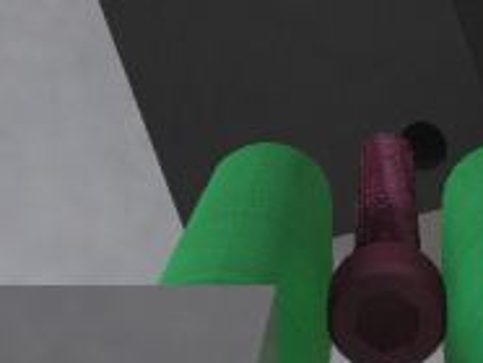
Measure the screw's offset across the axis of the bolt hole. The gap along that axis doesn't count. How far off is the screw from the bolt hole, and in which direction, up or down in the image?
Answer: 1 mm up

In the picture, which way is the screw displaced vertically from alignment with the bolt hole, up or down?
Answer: Up

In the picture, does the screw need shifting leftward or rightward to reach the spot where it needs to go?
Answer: It needs shifting rightward.

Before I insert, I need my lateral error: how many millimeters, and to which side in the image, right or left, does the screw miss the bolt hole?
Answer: 1 mm, left

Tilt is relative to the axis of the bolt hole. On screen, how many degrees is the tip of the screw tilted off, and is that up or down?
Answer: 4.2°, up

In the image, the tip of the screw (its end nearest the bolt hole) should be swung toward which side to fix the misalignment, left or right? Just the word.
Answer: right

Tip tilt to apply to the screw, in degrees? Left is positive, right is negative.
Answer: -20.6°

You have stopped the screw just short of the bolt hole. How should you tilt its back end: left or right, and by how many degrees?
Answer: Left, 20.6°
